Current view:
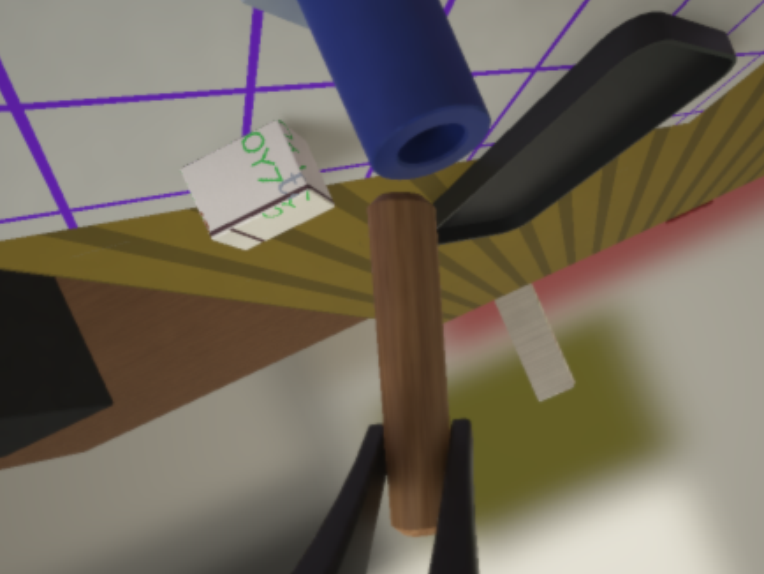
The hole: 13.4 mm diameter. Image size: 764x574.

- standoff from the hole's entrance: 4.9 mm
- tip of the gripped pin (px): x=400, y=198
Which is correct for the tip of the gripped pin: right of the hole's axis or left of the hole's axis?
left
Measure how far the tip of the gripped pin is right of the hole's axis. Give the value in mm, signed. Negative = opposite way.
-9.6
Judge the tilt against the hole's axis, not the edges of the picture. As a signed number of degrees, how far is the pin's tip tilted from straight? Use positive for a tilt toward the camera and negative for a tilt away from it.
+2.3°
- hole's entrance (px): x=432, y=146
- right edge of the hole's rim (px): x=465, y=132
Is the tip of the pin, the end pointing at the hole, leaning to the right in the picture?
Yes
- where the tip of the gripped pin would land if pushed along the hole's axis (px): x=390, y=175
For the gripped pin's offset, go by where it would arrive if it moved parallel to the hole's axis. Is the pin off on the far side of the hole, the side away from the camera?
Yes
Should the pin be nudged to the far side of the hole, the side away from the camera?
No
